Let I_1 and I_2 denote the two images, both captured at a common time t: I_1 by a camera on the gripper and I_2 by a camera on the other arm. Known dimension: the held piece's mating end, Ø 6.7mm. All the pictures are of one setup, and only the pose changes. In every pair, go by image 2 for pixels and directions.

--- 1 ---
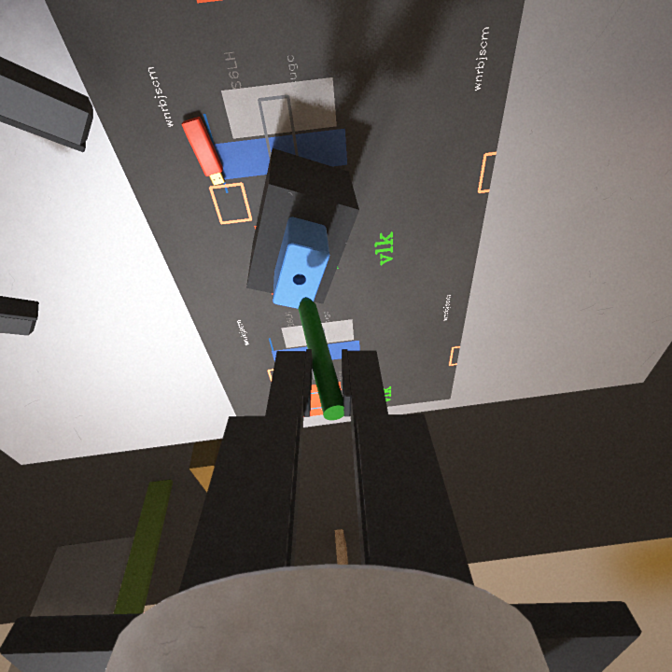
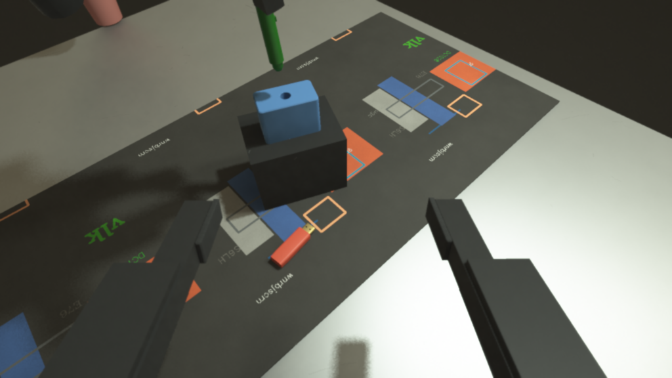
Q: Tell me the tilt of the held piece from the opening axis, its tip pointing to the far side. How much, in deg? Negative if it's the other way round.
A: -6.8
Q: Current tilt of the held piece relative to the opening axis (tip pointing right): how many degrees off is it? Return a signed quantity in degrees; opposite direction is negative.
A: 3.4
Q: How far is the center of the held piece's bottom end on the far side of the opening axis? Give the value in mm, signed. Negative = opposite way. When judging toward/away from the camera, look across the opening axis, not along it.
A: 2.3
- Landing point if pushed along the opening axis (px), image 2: [282, 93]
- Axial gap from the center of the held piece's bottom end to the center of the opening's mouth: 18.3 mm

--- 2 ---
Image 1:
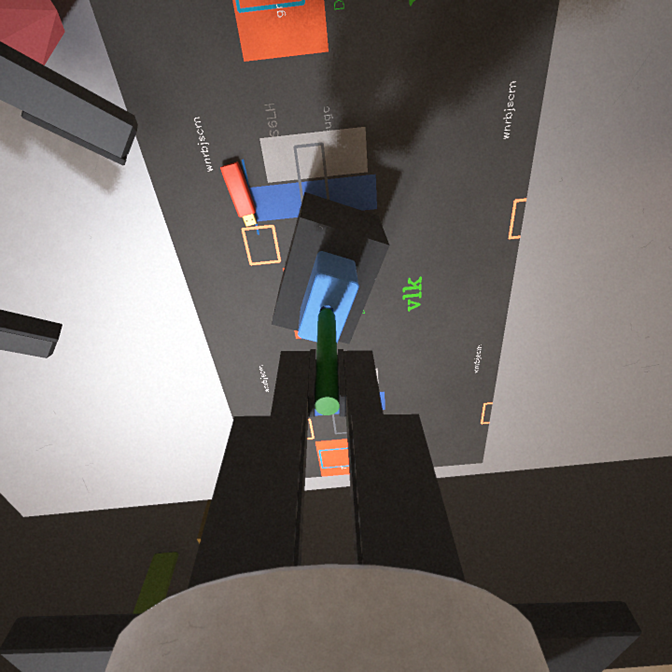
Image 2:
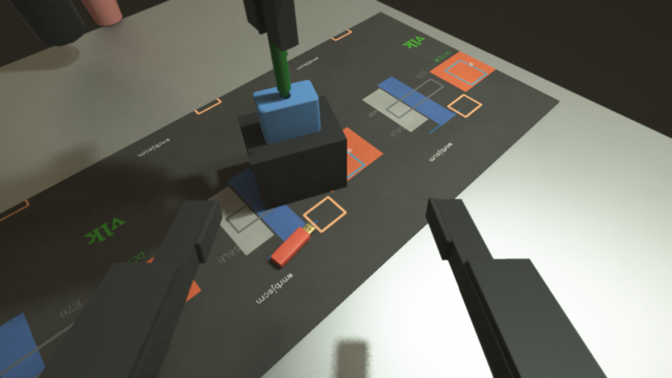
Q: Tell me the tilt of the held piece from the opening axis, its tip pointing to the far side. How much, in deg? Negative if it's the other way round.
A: 0.0
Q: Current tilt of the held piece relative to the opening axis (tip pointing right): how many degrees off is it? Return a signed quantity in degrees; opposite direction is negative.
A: 0.0
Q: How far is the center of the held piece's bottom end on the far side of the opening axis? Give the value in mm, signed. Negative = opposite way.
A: 0.0
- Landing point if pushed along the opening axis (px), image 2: [285, 95]
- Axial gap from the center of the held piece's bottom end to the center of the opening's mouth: 0.2 mm

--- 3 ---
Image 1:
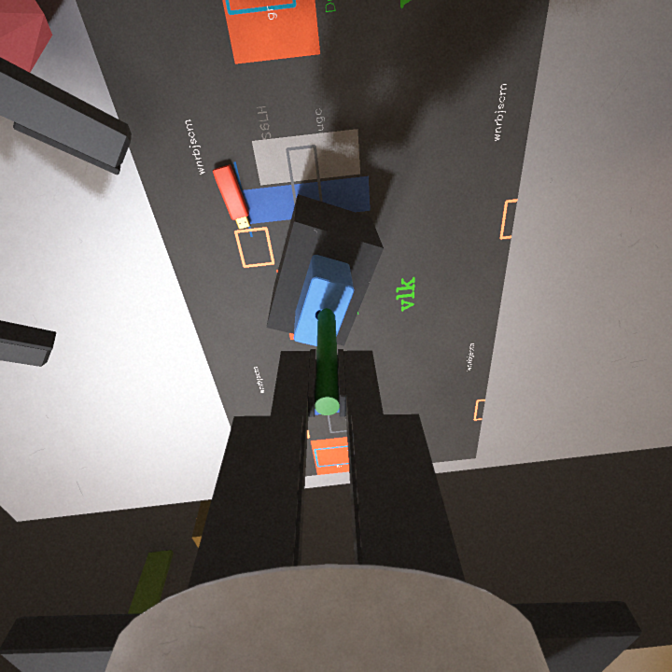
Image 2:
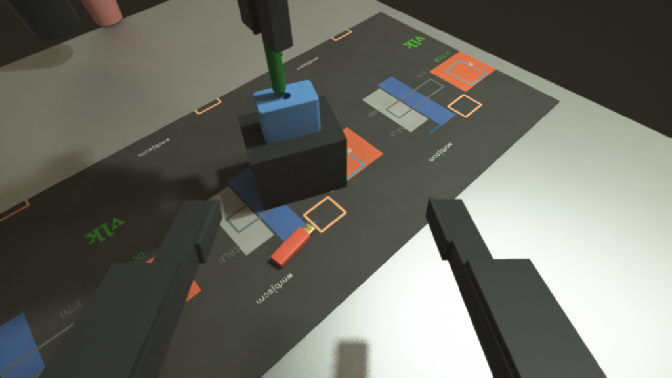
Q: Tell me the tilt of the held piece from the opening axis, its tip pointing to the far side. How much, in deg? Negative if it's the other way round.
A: 1.6
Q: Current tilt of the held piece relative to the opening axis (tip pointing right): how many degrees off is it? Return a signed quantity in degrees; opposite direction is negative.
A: 0.0
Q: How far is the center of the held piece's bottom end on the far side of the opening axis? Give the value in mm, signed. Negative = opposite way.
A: 1.1
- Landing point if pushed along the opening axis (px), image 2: [280, 95]
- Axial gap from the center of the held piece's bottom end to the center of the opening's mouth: 0.2 mm

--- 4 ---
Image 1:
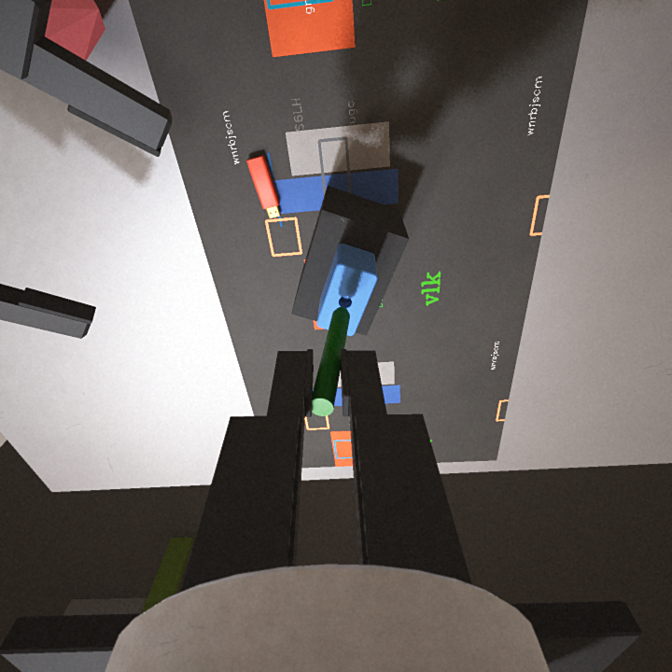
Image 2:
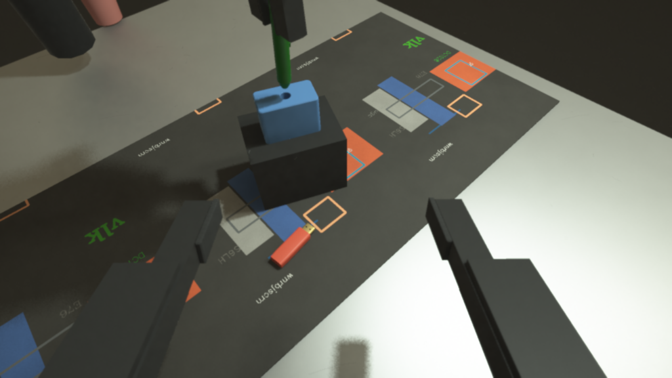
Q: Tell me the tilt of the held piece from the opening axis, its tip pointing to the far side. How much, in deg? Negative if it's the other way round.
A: 4.3
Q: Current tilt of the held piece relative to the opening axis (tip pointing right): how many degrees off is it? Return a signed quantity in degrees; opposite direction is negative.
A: -3.2
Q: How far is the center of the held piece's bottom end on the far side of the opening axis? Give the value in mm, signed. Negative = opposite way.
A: -1.2
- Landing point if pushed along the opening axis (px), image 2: [286, 96]
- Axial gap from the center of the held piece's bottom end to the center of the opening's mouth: 8.0 mm

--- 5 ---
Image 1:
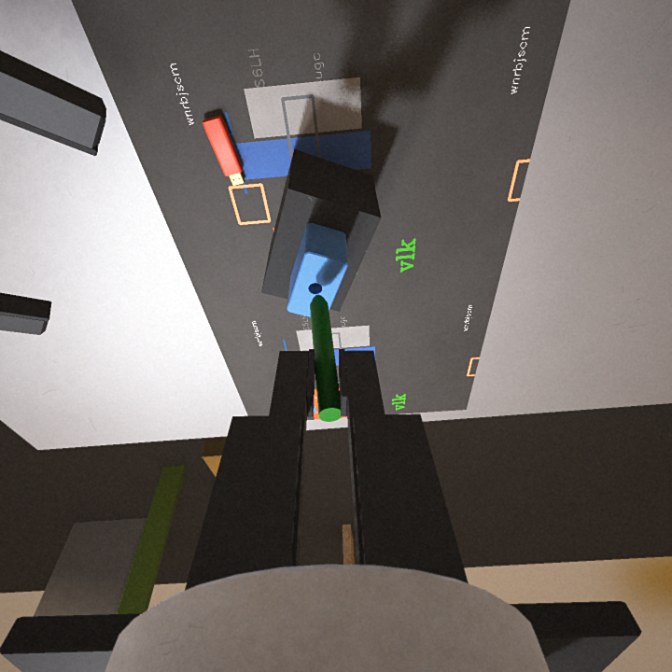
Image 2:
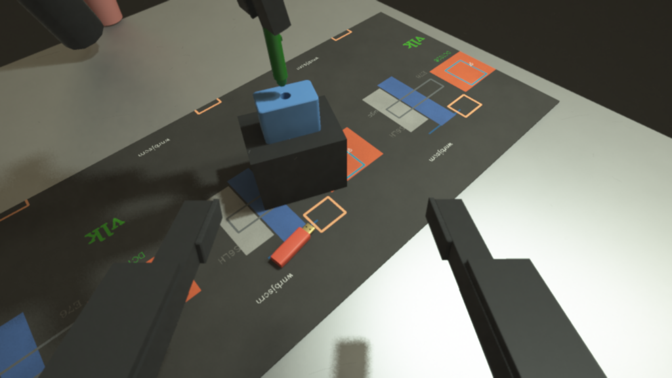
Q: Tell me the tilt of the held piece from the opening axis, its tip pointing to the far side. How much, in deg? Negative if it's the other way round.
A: -4.2
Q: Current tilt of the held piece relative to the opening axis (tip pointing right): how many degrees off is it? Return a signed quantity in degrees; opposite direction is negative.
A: 1.8
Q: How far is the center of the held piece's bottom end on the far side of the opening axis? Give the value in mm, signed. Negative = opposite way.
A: 1.3
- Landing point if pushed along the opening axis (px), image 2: [283, 94]
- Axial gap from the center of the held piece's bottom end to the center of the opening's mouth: 7.6 mm
